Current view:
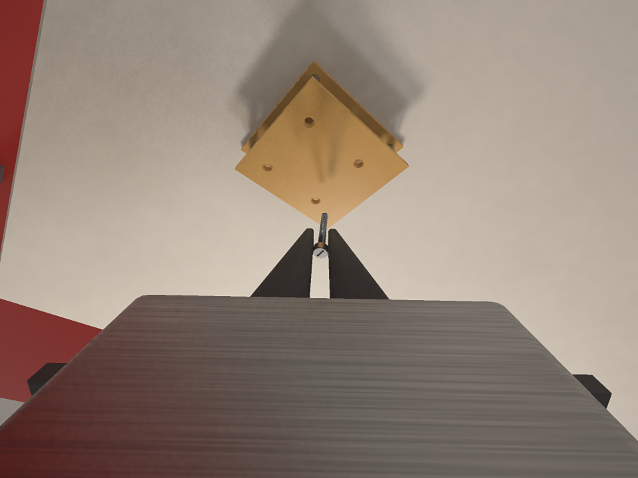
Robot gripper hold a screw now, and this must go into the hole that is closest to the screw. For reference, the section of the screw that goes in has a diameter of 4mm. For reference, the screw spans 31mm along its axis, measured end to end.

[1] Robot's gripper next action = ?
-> Tilt the screw's back end 4° right and 6° to the far side, pivoting on its tip. Move the screw 5.5 mm left. Then slide it straight in.
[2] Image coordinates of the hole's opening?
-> (315, 200)
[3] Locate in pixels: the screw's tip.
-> (325, 215)
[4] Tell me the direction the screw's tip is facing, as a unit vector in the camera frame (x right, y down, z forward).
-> [0.09, -0.65, 0.76]
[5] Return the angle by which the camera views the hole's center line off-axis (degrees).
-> 40°
